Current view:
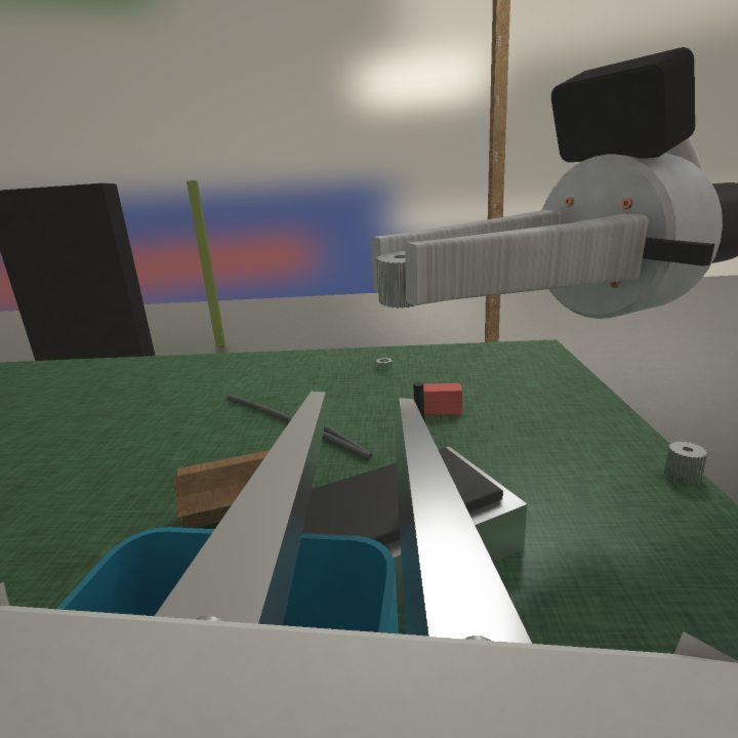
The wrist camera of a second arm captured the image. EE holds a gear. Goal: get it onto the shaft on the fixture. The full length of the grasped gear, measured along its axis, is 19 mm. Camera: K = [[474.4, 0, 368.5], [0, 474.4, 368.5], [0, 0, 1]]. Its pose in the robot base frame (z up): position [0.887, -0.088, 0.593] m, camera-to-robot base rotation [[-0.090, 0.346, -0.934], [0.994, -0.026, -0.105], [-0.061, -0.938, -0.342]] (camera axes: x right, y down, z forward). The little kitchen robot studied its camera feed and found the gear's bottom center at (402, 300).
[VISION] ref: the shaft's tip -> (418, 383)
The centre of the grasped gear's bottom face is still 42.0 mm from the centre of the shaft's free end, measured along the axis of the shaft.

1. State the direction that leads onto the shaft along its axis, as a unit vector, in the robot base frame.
[0.00, 0.00, -1.00]
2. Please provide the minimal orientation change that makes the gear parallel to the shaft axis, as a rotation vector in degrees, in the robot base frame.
[0, -7, 0]
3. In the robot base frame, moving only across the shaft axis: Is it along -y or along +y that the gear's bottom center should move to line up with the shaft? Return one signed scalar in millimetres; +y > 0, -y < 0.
+6.1
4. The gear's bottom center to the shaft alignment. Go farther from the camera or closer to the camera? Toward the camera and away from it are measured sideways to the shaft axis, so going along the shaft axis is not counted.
farther
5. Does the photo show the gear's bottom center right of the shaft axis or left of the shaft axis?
left
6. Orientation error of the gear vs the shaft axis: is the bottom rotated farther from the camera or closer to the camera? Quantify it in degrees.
farther, 7 degrees
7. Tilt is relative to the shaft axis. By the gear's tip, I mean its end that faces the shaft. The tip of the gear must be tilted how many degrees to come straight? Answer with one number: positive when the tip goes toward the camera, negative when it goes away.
+7°
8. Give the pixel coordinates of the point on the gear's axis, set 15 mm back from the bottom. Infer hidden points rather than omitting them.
(401, 266)
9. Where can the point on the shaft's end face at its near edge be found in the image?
(418, 385)
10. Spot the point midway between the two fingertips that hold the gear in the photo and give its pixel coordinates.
(392, 269)
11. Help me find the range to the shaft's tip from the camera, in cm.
22.7 cm
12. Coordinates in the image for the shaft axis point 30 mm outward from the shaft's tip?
(416, 322)
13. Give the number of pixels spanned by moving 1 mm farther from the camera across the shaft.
0.8
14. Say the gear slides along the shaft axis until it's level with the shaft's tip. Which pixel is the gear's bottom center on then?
(405, 389)
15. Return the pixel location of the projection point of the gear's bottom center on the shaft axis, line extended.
(416, 296)
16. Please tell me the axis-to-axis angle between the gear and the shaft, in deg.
7 degrees
